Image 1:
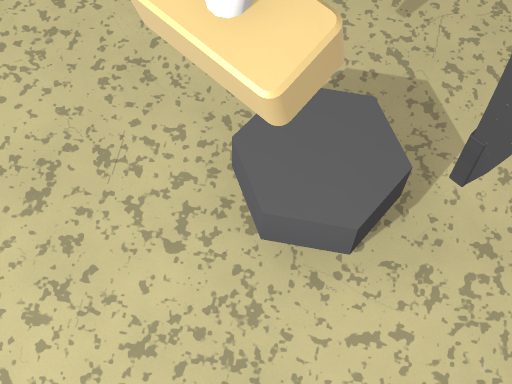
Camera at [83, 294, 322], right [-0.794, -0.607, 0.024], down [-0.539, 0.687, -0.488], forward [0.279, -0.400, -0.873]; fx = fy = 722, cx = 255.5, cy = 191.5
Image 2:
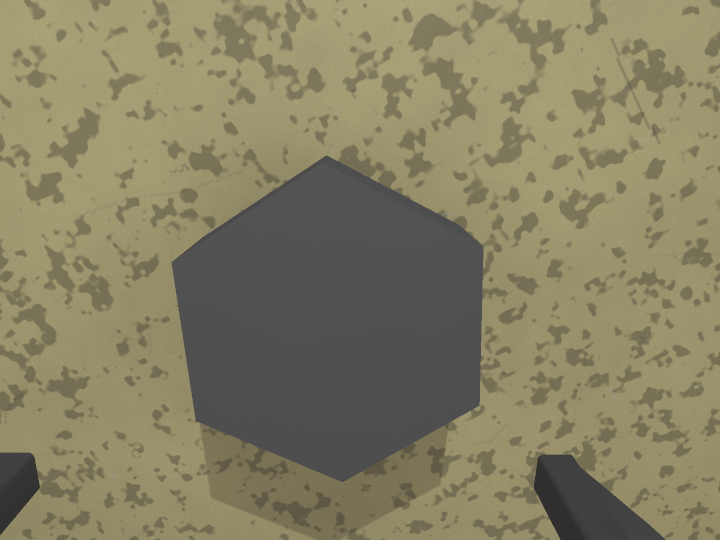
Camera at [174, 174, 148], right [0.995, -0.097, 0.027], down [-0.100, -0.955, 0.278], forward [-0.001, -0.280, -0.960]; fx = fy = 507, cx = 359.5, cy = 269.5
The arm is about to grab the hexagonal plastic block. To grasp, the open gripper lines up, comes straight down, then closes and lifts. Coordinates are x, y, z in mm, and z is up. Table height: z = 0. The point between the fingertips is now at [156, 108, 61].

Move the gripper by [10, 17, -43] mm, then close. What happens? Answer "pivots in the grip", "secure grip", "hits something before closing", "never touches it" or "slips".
secure grip

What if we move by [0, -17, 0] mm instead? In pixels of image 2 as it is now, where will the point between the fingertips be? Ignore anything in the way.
[301, 537]
